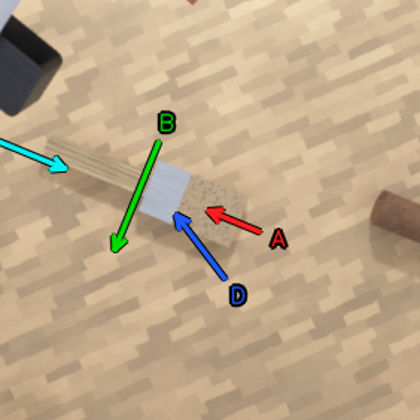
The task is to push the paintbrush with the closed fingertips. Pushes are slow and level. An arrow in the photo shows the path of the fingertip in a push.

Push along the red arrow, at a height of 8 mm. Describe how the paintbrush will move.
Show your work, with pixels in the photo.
The push goes from (259, 231) to (208, 210).
In the photo, it goes mostly left.
The center of mass is at (155, 188).
The push's line passes through the center of mass.
Pushing left, through the center of mass, slides it with almost no turn.
Answer: It slides along with almost no turn.
